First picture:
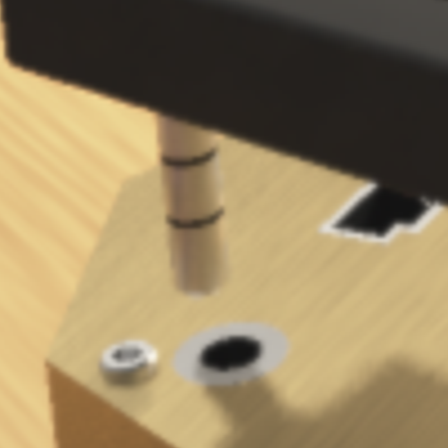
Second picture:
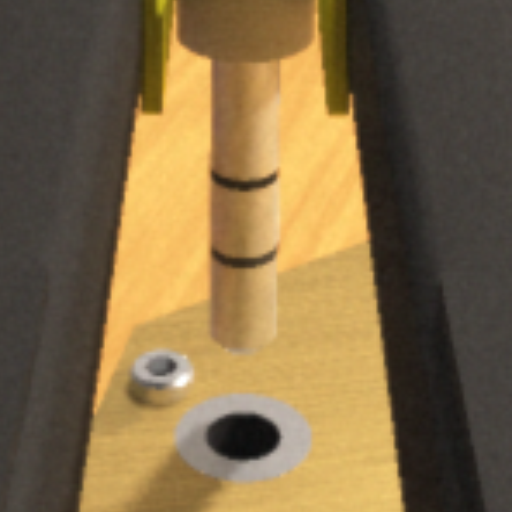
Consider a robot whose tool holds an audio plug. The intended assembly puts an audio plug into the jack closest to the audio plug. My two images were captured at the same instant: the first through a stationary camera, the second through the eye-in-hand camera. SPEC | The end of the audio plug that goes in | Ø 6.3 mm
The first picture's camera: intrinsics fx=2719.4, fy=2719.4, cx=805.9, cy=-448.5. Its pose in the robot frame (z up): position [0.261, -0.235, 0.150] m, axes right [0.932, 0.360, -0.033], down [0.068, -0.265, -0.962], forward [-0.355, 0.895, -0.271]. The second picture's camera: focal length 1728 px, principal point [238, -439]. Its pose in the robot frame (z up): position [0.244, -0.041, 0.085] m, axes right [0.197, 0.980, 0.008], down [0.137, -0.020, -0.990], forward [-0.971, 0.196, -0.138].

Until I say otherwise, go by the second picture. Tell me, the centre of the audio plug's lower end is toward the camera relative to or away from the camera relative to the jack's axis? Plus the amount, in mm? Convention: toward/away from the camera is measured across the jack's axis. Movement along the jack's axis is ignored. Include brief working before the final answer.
The second picture: tip at [242, 340], jack at [243, 436]
The first picture: tip at [202, 286], jack at [231, 353]
Let g be the gap along the axis, d the offset away from the second picture's camera, and s the offset to the right in the second picture
s ≈ -0.1 mm
In the second picture it looks 8.0 mm out along the axis: 0.82 g + 0.57 d = 8.0
In the first picture it looks -2.3 mm across the axis (right is positive): -0.68 d + 0.74 s = -2.3
Solving: g = 7.5 mm, d = 3.3 mm
Answer: away, 3.3 mm
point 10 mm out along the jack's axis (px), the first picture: [223, 274]
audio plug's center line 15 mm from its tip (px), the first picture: [190, 165]
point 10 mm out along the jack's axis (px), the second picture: [244, 335]
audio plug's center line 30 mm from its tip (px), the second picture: [245, 33]
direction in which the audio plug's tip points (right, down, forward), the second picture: [-0.01, 0.99, 0.14]
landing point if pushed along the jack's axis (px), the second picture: [242, 414]
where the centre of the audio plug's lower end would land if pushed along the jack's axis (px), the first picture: [209, 346]
